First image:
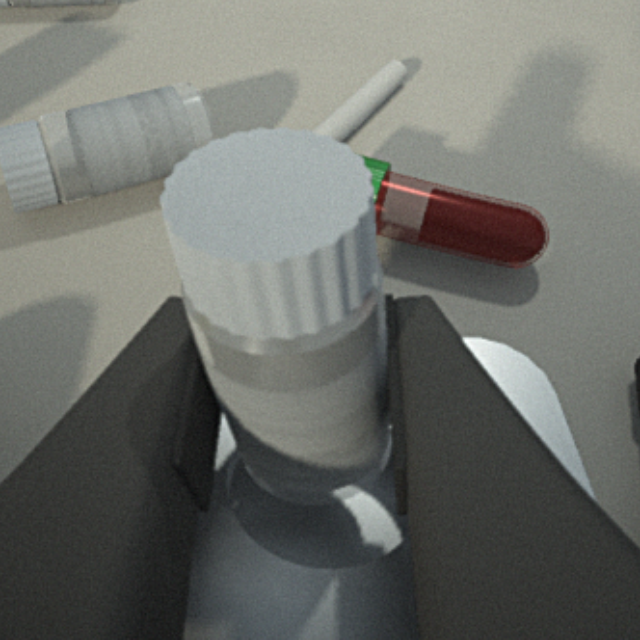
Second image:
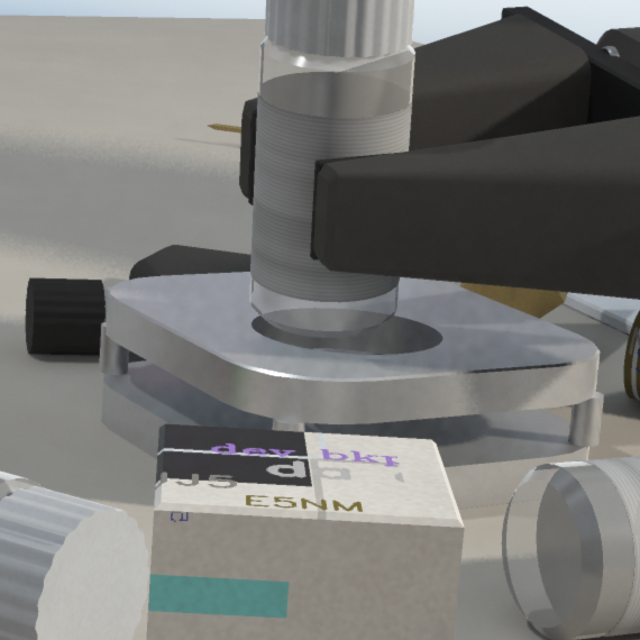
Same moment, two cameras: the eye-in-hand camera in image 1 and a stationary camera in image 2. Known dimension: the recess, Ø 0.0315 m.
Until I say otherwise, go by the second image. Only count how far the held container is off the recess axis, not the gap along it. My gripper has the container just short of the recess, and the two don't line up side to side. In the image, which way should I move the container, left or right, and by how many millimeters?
Right, 4.2 mm

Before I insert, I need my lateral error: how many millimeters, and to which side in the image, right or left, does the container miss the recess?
4.2 mm, left

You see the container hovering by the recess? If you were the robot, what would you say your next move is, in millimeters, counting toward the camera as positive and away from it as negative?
-3.8 mm

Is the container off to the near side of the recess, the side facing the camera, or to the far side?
near

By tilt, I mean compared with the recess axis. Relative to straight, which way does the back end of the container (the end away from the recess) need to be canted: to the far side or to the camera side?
Far side
